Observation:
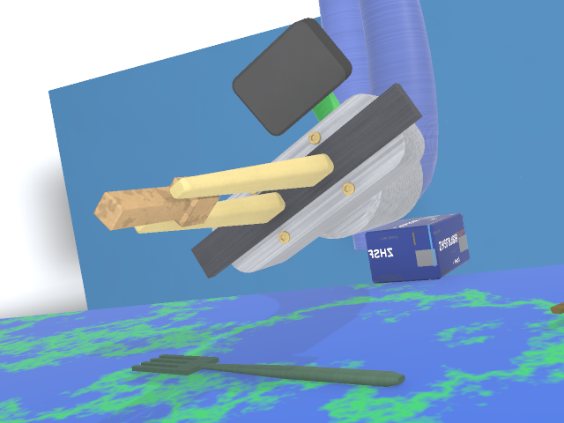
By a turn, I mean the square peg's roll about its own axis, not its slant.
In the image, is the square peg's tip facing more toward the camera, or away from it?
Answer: toward

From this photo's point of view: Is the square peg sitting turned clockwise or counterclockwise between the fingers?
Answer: counterclockwise

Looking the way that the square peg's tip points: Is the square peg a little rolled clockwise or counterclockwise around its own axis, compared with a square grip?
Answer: clockwise
